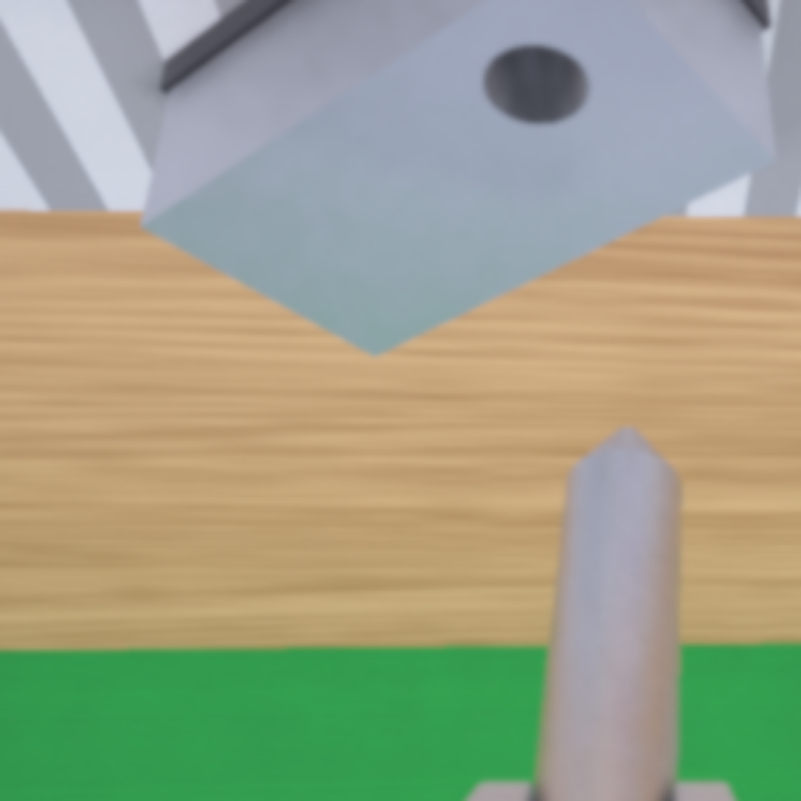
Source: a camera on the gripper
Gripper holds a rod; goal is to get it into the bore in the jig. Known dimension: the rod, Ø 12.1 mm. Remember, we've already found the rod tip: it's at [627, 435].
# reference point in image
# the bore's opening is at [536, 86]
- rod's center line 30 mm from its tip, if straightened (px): [635, 710]
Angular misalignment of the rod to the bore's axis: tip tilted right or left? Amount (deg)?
right, 4°
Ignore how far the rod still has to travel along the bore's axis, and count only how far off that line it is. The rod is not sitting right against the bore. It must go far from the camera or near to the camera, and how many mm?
Near to the camera, by 8 mm.
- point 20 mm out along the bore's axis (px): [534, 218]
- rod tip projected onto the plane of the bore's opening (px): [618, 136]
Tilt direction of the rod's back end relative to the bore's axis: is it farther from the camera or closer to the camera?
closer
